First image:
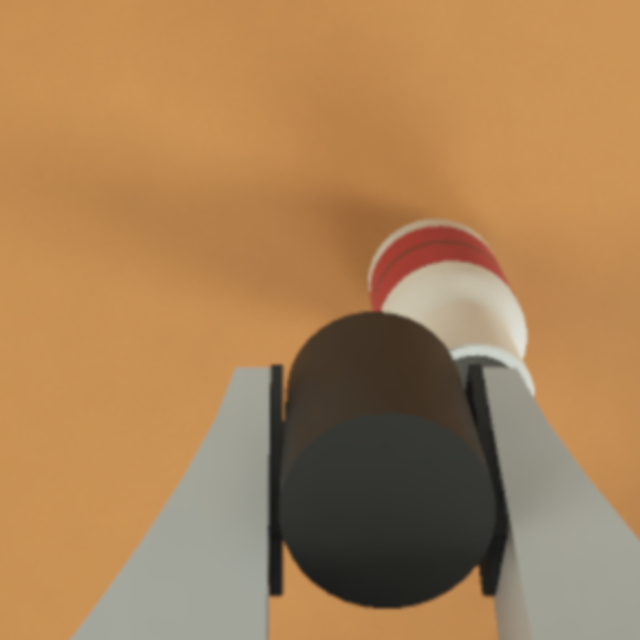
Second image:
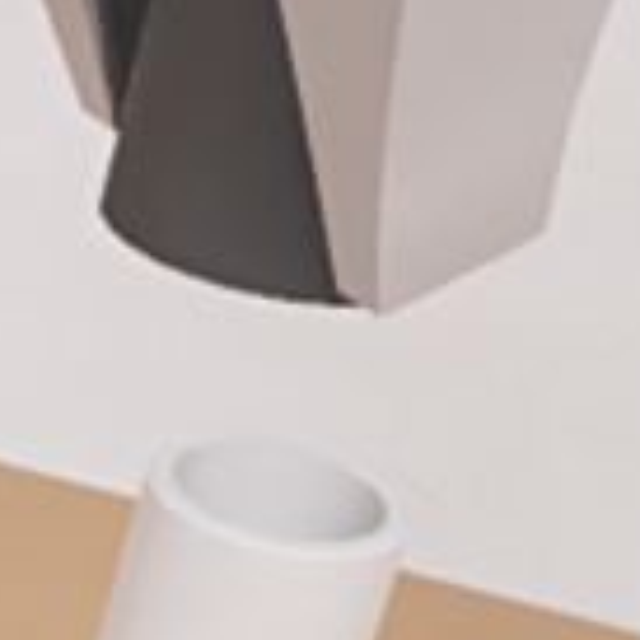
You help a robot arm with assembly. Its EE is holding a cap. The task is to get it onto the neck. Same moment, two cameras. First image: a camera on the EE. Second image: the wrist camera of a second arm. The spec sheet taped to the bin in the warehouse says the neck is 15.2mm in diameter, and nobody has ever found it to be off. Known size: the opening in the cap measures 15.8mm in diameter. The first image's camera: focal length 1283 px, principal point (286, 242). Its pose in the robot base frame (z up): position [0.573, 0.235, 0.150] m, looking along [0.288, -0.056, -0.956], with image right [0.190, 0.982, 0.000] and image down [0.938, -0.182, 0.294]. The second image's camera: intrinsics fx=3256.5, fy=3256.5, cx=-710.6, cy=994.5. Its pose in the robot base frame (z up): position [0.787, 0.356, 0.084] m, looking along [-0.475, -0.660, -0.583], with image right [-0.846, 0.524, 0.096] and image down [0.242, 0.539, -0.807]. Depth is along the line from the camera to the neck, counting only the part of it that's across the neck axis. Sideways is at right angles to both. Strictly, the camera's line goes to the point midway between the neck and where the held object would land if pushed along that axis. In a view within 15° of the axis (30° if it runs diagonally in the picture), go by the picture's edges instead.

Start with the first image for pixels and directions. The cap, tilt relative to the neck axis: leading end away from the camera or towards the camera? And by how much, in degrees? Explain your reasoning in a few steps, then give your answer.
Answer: Leading end at (373, 393)
20 mm back along its center line: (382, 468)
If it were straight, that would be at (386, 473)
The difference has a component of 5.9 px towards the camera
At about 8.91 px/mm, that's 5.9 / 8.91 = 0.7 mm
Its back end leans asin(0.7 / 20) = 2° that way, so its leading end points away from the camera
Final answer: Away, 2°
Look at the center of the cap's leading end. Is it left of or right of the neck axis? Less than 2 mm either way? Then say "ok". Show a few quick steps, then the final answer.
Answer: Leading end at (373, 393), neck at (473, 401)
Gap along the axis ≈ 9.4 mm
Pushed straight on, it lands at (368, 362)
Its miss has a component of 92.7 px left
Scale that way ≈ 8.08 px/mm
Offset = 92.7 / 8.08 = 11.5 mm
Final answer: Left
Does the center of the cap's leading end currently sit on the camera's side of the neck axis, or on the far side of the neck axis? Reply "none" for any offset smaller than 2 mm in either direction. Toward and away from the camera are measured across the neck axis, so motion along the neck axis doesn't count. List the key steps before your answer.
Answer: The first image: leading end at (373, 393), neck at (473, 401)
The second image: leading end at (265, 242), neck at (279, 491)
Let g be the gap along the axis, d the offset away from the first image's camera, and s the offset to the right in the first image
s ≈ -11.5 mm
In the first image it looks -4.4 mm out along the axis: 0.43 g + 0.9 d + 0.07 s = -4.4
In the second image it looks 13.9 mm out along the axis: 0.91 g - 0.34 d - 0.22 s = 13.9
Solving: g = 9.3 mm, d = -8.5 mm
Final answer: Camera's side
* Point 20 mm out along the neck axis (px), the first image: (499, 476)
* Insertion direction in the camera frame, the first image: [0.00, -0.29, 0.96]
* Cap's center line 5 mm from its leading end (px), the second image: (289, 161)
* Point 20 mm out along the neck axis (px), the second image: (379, 161)
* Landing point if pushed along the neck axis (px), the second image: (224, 385)
